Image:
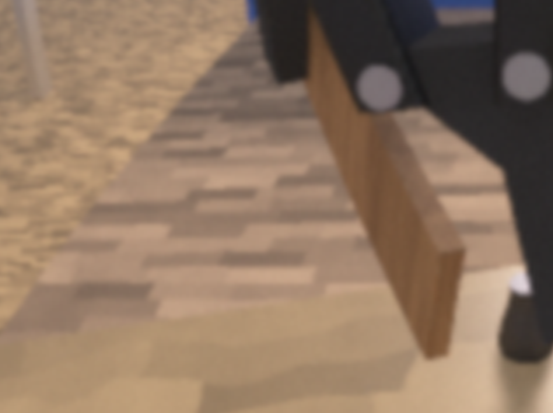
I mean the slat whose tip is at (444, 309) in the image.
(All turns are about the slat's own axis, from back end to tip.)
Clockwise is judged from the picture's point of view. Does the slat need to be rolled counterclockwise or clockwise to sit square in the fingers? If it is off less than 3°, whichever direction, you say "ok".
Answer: Counterclockwise

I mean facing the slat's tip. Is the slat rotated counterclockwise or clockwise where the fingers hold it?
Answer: Clockwise
